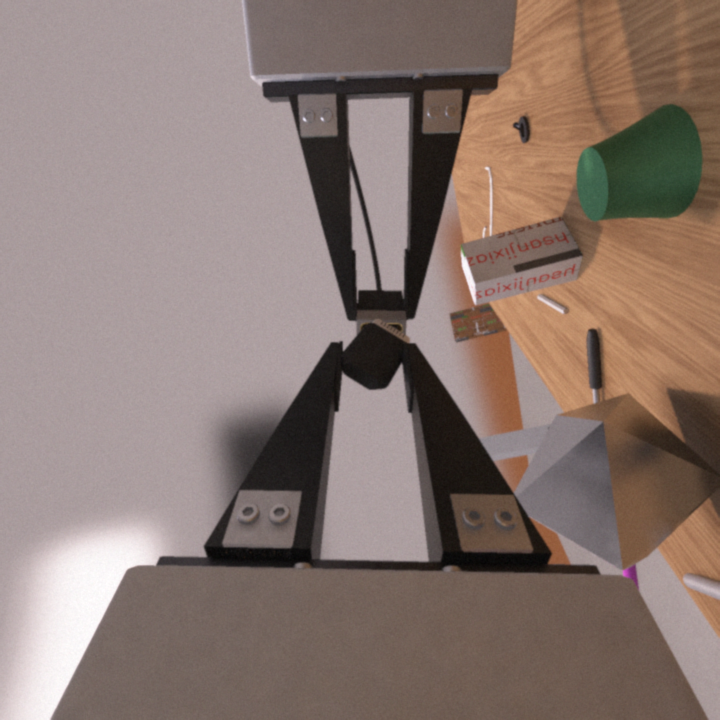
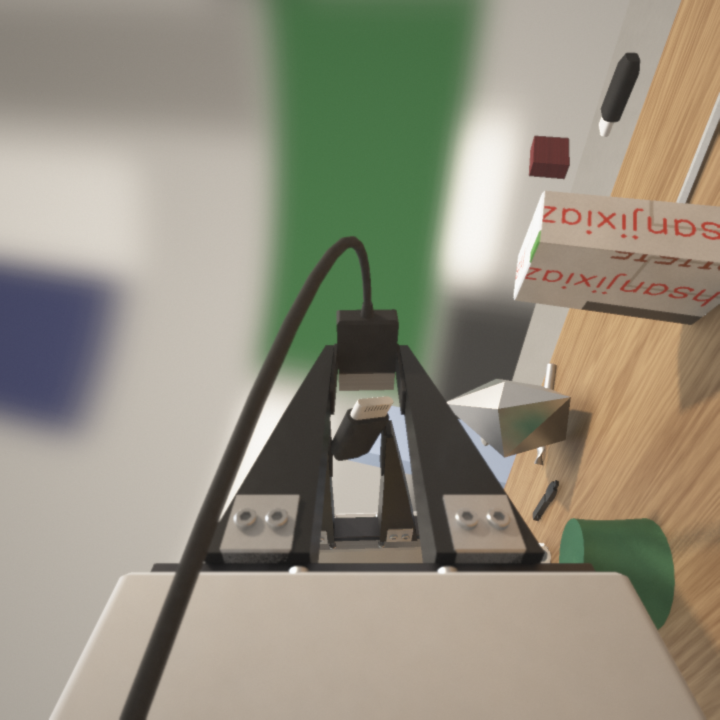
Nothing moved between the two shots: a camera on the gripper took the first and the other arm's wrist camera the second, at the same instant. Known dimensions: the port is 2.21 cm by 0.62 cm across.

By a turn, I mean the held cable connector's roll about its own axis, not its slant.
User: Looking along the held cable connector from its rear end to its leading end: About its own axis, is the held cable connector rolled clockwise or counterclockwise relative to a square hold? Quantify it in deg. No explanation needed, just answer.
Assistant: Clockwise, 24°
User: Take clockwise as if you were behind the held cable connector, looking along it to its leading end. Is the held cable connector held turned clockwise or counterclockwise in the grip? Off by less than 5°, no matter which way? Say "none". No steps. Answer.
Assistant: Clockwise
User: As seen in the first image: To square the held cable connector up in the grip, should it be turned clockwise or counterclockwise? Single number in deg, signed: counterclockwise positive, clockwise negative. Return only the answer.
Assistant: 24
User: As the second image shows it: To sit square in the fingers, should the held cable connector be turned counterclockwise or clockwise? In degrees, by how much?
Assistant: Clockwise, 24°
